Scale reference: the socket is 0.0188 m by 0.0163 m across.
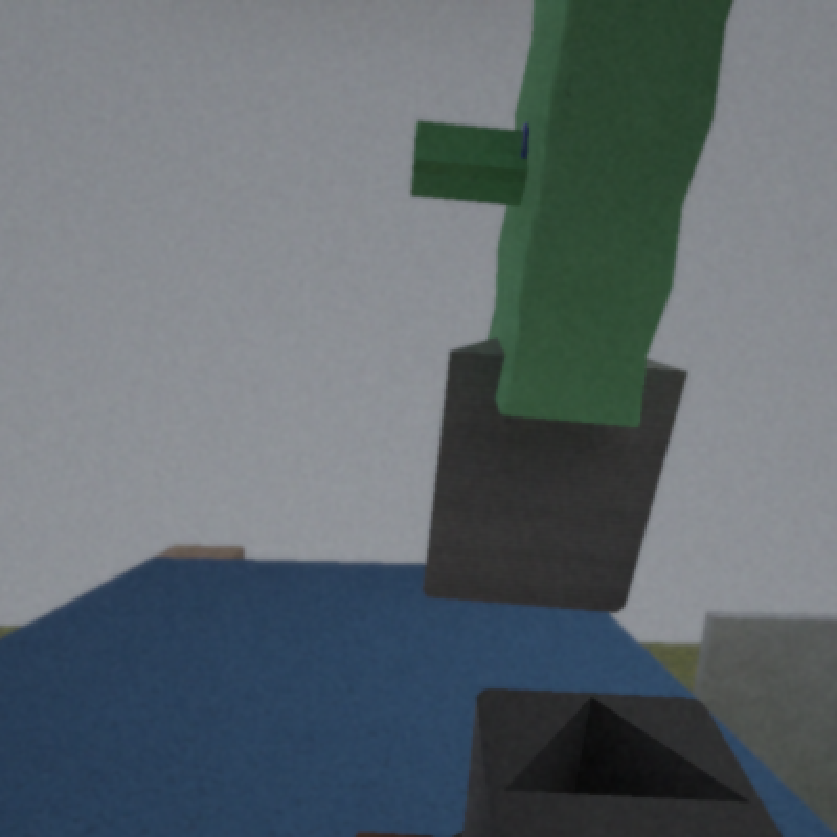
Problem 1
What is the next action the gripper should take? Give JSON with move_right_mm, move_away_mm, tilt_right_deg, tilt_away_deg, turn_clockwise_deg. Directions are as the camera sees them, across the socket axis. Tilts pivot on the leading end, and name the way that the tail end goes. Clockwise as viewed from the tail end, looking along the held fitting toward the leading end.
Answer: {"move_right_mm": 10.4, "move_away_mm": -13.2, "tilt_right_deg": -4, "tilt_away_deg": 3, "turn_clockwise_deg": 1}
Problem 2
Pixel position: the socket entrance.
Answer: (613, 758)
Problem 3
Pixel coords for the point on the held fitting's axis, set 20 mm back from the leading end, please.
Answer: (560, 342)
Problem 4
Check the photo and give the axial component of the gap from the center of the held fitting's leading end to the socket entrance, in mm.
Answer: 9.2
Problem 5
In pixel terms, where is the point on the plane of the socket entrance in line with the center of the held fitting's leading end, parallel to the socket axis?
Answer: (506, 673)
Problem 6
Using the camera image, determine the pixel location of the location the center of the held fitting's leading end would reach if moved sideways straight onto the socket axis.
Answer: (634, 655)
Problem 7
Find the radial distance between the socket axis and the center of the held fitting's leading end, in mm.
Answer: 16.8
